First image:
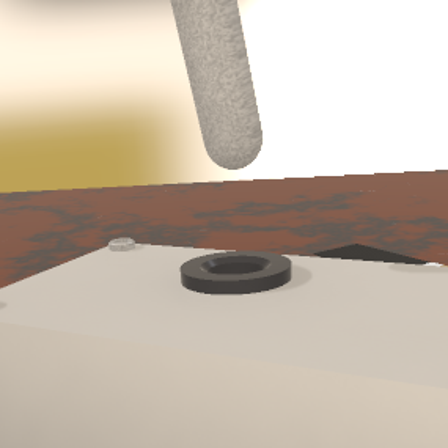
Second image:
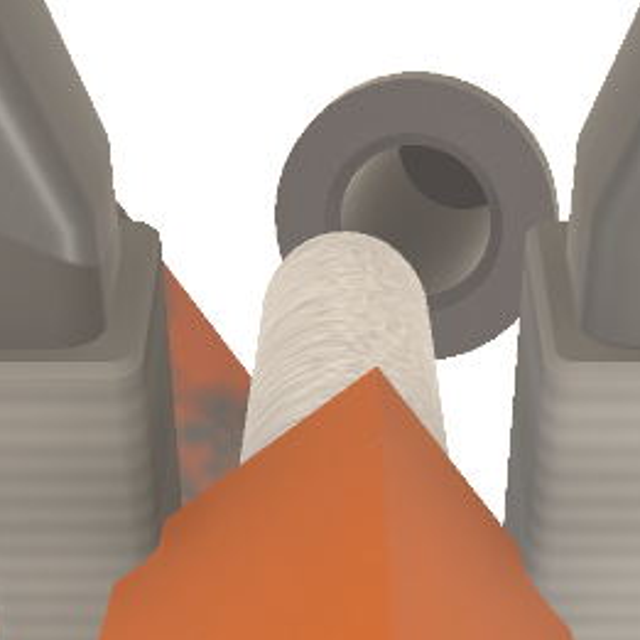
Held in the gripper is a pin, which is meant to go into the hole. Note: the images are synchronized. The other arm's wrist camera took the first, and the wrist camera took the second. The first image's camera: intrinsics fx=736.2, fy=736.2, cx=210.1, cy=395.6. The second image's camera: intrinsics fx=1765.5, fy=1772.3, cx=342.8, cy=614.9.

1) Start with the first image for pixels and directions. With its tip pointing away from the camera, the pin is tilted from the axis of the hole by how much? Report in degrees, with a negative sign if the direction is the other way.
+6

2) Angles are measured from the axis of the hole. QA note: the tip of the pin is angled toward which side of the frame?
Right

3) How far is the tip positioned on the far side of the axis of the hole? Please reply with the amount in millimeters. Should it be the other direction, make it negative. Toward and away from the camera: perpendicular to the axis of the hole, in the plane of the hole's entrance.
+0.8

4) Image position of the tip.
(239,167)

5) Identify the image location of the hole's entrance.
(235,264)

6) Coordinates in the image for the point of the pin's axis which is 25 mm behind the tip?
(211,34)

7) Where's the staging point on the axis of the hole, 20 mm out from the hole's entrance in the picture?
(231,167)

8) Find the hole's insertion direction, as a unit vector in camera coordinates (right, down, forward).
[0.06, 0.91, 0.42]

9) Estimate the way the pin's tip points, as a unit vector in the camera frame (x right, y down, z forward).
[0.23, 0.84, 0.49]

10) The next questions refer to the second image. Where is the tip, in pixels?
(344,293)

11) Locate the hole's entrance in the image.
(412,225)

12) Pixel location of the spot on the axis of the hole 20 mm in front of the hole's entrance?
(369,295)

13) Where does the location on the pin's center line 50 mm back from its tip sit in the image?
(345,586)

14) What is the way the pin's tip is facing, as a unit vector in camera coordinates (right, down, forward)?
[0.00, -0.45, 0.89]

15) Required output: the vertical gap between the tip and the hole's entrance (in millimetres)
19.8 mm

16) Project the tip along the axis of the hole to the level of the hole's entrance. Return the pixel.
(390,224)

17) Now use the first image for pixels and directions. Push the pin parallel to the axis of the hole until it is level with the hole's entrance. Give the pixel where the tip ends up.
(243,263)
